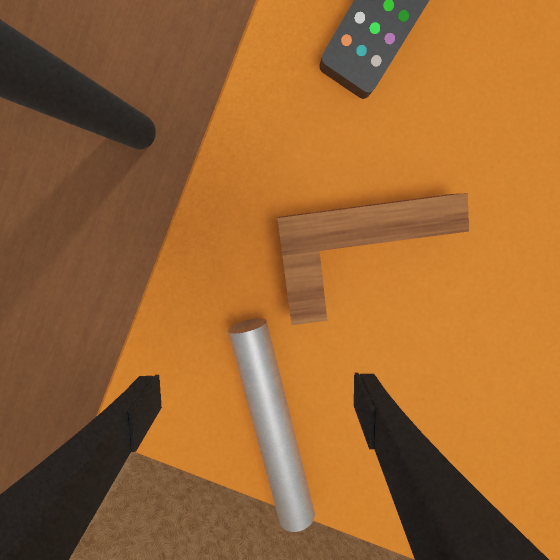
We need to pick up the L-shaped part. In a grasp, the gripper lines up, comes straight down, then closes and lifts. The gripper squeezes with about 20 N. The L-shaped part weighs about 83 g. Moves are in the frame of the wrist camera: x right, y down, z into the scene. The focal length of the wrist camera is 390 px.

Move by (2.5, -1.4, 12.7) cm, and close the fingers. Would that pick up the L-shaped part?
No.
